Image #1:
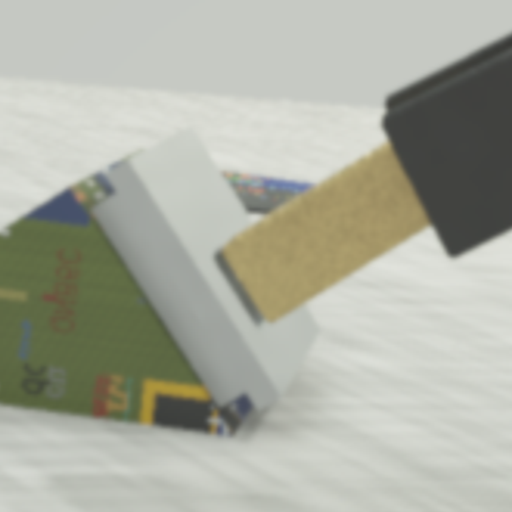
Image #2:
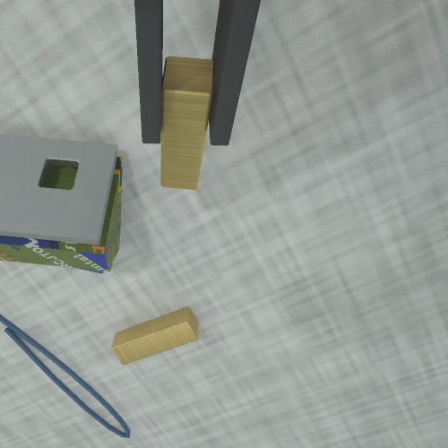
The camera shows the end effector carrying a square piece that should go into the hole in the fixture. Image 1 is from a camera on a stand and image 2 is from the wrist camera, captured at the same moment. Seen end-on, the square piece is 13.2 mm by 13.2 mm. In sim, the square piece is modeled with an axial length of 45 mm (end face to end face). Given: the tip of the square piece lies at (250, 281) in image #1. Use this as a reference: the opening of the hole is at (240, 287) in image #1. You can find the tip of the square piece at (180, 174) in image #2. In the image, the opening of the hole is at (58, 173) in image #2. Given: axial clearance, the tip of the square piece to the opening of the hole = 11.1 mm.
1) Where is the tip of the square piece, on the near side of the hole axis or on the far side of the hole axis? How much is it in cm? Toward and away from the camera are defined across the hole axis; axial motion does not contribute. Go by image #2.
near side, 1.75 cm

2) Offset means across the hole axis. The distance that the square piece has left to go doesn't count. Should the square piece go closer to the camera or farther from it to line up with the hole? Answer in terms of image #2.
Farther

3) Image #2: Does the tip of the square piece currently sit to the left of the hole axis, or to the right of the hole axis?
right

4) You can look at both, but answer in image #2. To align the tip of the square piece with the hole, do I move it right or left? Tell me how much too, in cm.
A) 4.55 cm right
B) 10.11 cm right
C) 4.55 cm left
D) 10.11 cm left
C

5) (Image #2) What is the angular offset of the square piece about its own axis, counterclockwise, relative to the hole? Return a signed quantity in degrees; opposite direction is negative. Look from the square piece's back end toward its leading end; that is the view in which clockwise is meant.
0

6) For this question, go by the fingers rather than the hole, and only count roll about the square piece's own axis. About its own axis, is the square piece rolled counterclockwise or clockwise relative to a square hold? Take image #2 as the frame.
clockwise
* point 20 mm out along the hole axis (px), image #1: (341, 224)
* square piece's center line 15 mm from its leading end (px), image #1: (337, 227)
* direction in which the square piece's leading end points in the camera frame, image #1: [-0.85, 0.51, 0.14]
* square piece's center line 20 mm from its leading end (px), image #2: (183, 137)
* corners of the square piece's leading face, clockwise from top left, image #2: (165, 159), (198, 162), (195, 189), (161, 186)
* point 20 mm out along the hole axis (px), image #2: (44, 140)
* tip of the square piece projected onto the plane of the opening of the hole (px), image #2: (178, 190)
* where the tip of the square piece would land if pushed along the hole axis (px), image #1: (186, 320)
